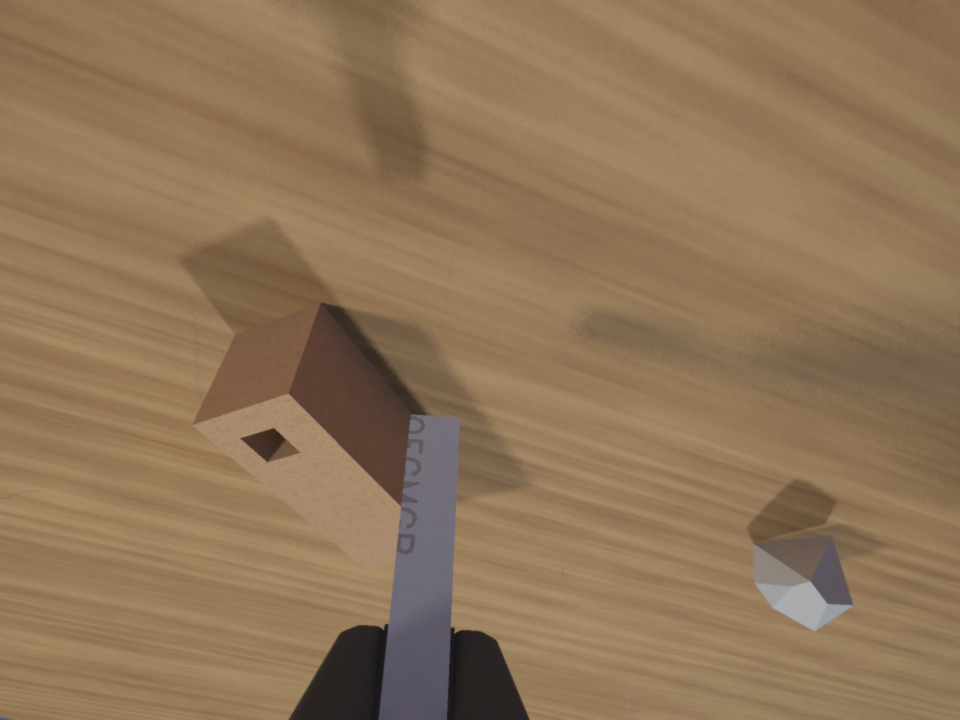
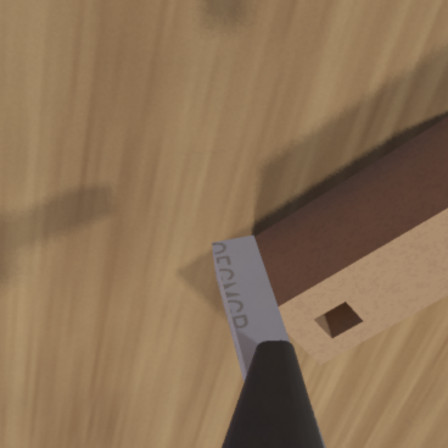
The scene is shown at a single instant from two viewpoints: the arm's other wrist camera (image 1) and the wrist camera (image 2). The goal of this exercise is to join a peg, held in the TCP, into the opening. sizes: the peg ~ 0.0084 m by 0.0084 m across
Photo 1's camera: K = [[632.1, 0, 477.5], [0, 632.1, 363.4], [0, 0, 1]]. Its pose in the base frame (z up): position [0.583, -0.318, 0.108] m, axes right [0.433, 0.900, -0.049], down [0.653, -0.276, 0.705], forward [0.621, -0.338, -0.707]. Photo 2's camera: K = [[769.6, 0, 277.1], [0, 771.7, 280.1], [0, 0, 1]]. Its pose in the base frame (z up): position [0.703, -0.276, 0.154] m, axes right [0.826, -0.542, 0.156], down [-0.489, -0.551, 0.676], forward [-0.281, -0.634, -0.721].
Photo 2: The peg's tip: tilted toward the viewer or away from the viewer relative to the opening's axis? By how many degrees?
Away, 2°

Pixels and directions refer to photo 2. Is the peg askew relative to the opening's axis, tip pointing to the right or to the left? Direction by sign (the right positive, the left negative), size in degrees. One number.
-4

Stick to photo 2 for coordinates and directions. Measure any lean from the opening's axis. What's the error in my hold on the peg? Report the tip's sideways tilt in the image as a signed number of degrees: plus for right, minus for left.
-4°

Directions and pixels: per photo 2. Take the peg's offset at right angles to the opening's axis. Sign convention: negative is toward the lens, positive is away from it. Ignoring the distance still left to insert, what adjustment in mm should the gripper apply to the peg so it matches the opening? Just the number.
38.1

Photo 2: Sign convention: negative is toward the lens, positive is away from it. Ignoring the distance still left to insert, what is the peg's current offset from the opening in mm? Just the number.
-38.1

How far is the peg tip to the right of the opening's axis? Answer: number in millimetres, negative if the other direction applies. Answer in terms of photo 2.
-18.8

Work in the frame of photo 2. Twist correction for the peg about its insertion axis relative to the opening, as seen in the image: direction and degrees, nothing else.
counterclockwise 31°

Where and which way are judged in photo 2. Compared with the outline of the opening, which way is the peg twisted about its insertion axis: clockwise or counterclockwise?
It's twisted clockwise.
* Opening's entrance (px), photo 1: (270, 445)
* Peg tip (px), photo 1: (434, 428)
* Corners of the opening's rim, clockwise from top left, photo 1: (239, 438), (274, 427), (300, 452), (267, 462)
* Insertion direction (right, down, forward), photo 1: [0.05, -0.71, 0.71]
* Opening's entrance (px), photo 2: (338, 320)
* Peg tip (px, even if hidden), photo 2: (233, 253)
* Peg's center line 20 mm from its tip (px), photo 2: (254, 321)
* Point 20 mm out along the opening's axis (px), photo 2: (357, 384)
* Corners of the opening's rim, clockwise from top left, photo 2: (313, 319), (345, 301), (363, 321), (332, 338)
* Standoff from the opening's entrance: 10.4 mm
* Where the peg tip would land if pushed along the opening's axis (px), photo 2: (228, 221)
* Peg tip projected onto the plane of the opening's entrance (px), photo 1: (439, 384)
